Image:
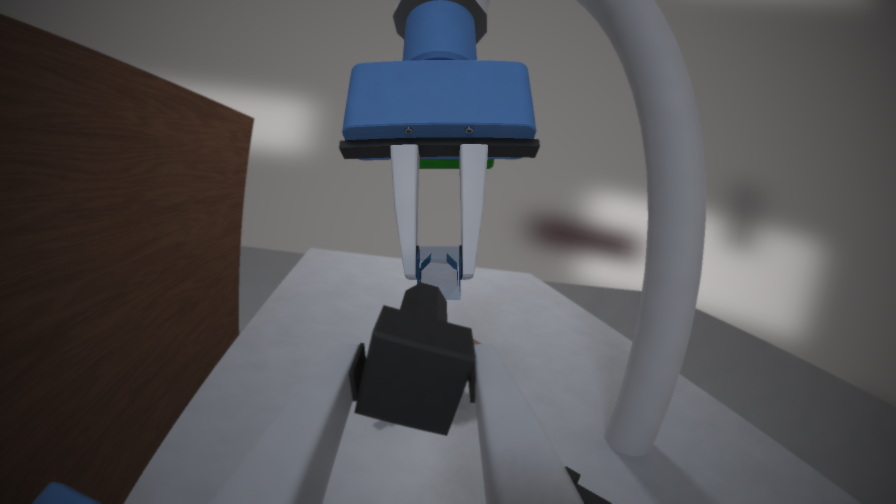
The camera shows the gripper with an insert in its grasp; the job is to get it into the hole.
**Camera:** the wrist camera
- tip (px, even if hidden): (424, 303)
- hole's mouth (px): (438, 279)
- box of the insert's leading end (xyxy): [403, 283, 444, 322]
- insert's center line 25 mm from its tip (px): (420, 327)
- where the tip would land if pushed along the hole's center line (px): (427, 279)
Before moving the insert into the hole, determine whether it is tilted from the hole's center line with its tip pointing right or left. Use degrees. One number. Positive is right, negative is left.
0
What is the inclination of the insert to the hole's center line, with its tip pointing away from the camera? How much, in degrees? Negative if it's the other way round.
+3
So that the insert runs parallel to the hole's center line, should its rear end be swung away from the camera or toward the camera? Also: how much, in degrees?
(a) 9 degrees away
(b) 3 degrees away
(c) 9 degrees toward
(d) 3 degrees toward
b
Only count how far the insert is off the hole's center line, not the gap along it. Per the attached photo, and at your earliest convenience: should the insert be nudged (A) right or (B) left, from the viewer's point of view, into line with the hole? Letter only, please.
A
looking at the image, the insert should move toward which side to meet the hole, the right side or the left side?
the right side
